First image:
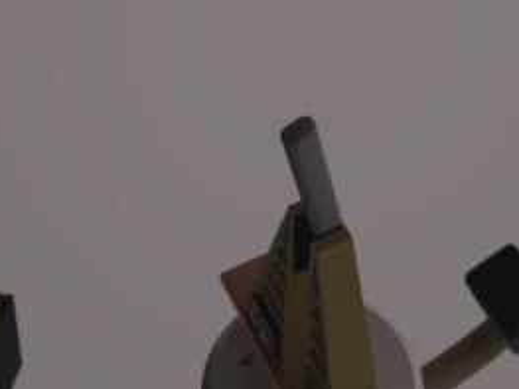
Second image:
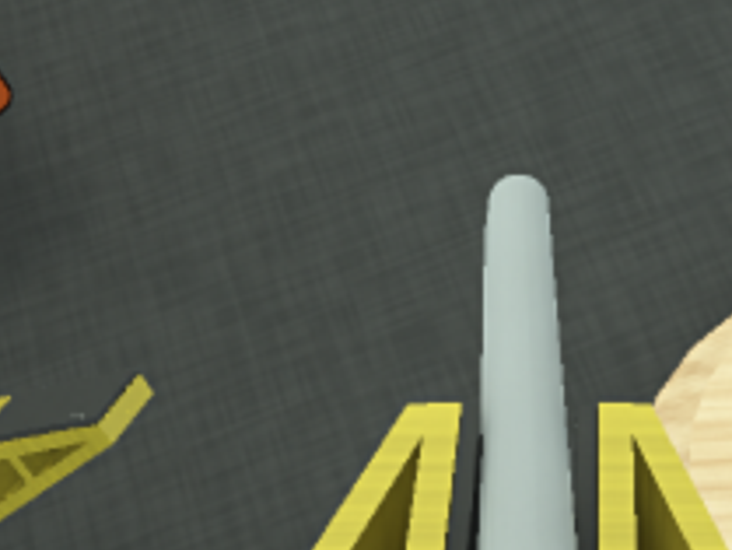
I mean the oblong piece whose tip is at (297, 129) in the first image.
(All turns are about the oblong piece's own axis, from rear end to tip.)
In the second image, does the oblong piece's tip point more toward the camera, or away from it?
away
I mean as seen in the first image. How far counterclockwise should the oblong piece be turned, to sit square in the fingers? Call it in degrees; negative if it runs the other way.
-8
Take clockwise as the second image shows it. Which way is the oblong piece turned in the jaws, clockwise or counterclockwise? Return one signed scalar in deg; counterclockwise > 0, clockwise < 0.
-8
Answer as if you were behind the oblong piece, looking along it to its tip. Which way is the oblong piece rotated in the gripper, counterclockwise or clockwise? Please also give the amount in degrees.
clockwise, 8 degrees
